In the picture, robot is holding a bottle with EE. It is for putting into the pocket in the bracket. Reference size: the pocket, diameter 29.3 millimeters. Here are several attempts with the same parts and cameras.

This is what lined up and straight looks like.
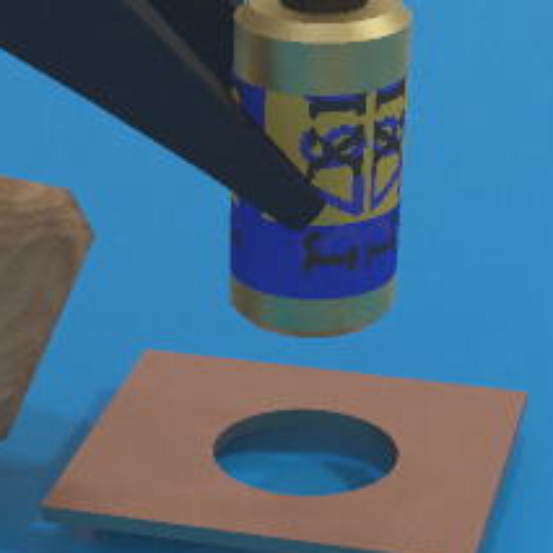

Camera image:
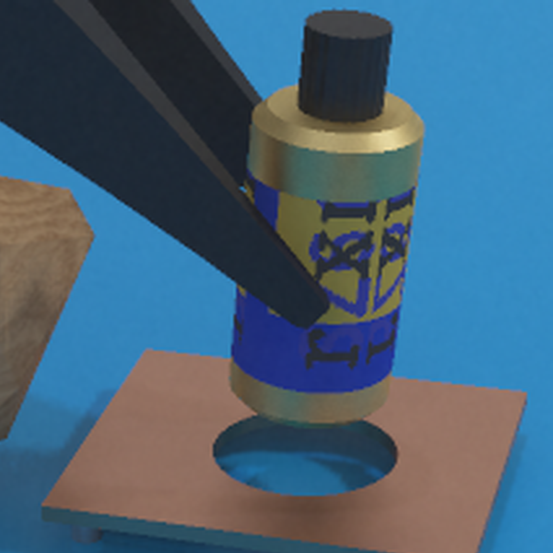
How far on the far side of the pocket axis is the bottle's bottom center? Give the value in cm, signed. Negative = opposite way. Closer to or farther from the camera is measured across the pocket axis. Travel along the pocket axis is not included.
0.01
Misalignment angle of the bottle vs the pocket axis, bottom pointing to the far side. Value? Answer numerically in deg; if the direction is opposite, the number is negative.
1
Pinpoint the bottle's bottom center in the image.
(307, 396)
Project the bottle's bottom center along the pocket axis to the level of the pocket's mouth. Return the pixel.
(305, 450)

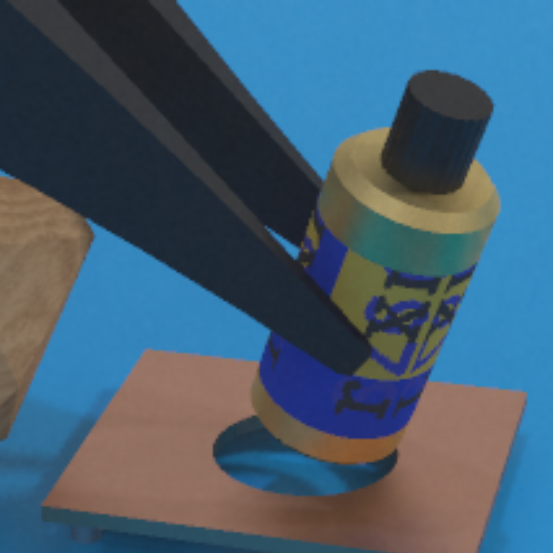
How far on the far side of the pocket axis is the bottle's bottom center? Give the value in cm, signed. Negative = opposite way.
-0.04
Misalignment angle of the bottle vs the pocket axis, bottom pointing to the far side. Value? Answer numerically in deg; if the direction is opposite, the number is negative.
10
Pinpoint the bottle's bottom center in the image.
(323, 420)
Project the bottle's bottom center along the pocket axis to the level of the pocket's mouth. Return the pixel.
(321, 452)

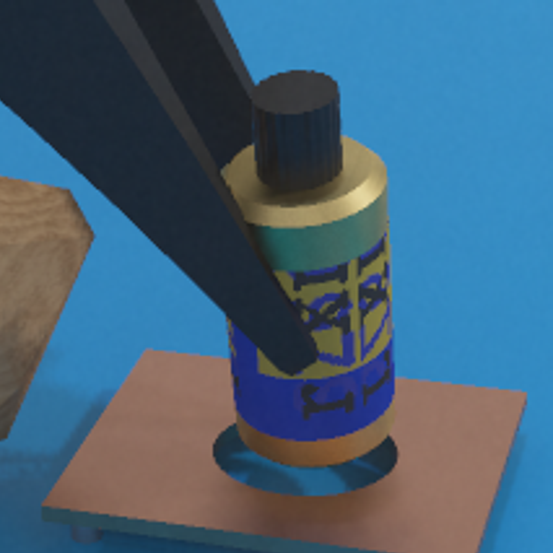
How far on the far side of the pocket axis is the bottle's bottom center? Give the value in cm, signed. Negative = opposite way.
0.17
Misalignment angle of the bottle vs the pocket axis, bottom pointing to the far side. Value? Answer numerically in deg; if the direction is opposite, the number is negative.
10
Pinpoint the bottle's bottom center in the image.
(316, 427)
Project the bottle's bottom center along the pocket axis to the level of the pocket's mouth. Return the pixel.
(315, 446)

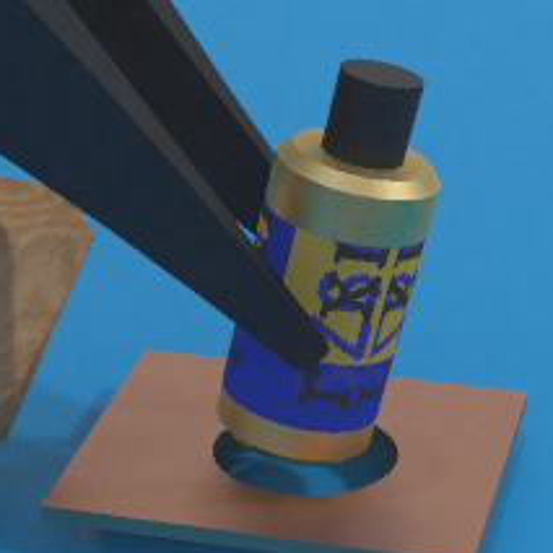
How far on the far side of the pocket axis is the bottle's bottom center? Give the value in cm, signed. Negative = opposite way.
0.12
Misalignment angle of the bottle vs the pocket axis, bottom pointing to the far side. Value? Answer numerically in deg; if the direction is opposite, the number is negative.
-2
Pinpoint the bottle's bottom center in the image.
(290, 434)
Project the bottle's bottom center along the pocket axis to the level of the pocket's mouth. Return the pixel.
(289, 447)

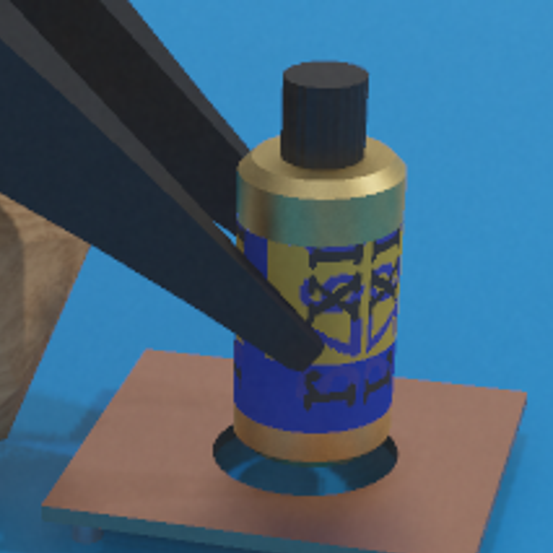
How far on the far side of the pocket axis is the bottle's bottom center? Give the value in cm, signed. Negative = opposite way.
0.35
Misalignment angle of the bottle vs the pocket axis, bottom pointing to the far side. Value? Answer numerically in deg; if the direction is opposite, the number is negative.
0
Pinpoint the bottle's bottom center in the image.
(310, 436)
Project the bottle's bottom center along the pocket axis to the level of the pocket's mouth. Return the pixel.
(310, 440)

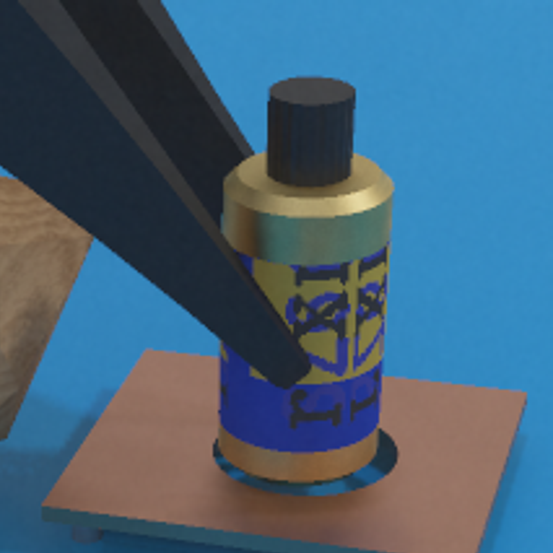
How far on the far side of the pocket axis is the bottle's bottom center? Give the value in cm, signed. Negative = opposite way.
-0.17
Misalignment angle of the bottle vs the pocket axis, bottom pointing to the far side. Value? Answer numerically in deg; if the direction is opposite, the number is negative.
0
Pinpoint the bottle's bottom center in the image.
(296, 454)
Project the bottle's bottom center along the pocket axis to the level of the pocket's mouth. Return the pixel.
(296, 455)
